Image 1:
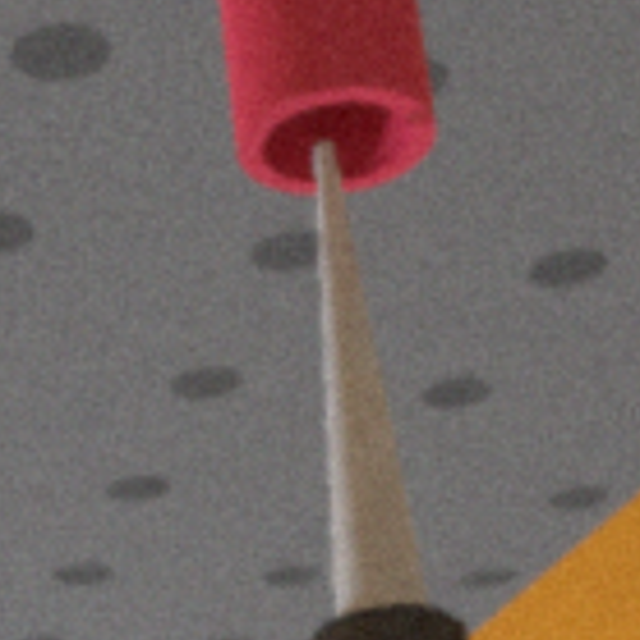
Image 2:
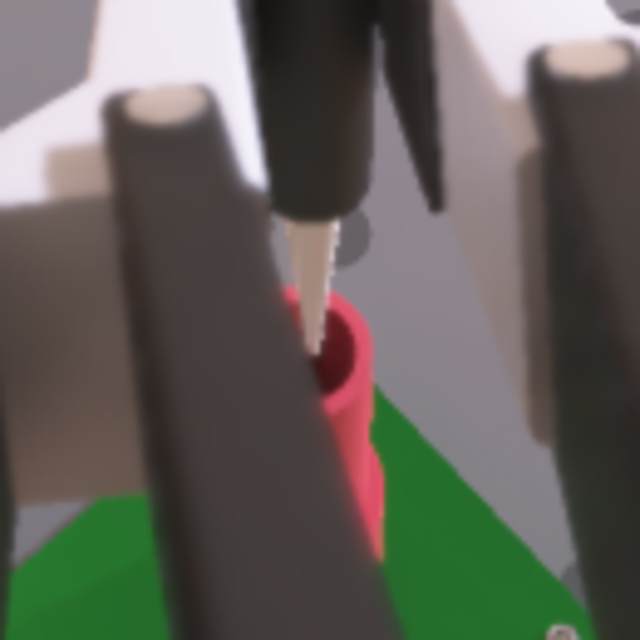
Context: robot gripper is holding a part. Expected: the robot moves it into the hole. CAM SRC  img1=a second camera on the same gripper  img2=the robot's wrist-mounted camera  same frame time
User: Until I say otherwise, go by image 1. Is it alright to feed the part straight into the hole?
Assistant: Yes. It's lined up and straight, so slide it straight in.
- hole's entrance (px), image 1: (336, 143)
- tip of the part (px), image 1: (324, 146)
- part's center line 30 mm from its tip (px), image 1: (371, 519)
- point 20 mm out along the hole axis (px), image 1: (368, 387)
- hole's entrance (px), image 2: (304, 350)
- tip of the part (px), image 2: (313, 348)
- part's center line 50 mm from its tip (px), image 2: (310, 106)
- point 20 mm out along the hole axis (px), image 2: (302, 265)
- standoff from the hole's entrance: 0.2 mm
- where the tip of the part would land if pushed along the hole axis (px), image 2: (313, 349)
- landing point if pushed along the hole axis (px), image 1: (323, 145)
